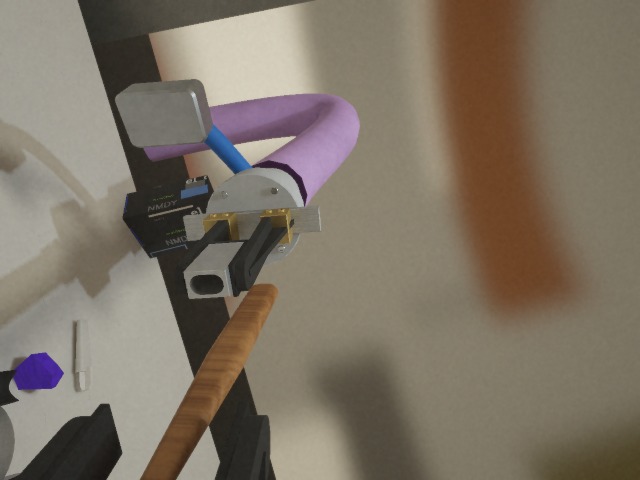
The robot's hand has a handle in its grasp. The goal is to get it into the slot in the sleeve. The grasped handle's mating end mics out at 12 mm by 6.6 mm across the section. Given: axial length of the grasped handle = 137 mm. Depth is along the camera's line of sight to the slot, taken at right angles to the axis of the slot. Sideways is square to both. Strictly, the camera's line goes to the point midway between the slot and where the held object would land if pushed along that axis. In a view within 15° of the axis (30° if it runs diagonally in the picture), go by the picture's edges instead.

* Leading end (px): [266, 287]
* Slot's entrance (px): [206, 284]
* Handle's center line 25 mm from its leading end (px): [249, 318]
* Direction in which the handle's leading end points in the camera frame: [0.11, -0.32, 0.94]
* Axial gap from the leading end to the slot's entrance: 2 mm
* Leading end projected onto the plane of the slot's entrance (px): [267, 285]
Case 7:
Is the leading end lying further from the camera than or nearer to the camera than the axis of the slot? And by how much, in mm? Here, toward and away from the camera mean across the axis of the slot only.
13 mm nearer
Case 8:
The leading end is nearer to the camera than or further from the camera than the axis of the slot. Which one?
Nearer
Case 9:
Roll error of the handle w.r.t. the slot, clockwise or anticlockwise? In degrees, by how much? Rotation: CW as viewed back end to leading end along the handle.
3 degrees clockwise
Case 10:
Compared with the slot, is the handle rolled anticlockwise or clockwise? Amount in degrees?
3 degrees clockwise
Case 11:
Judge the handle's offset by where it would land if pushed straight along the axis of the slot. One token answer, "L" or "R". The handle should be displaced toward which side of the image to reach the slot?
L
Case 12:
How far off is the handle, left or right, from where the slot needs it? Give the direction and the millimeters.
23 mm right
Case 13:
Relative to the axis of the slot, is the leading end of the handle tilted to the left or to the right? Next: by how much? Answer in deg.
4 degrees right
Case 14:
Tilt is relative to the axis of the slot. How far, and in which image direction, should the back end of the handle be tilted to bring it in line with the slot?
4° to the right
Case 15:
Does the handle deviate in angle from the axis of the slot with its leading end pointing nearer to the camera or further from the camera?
Nearer
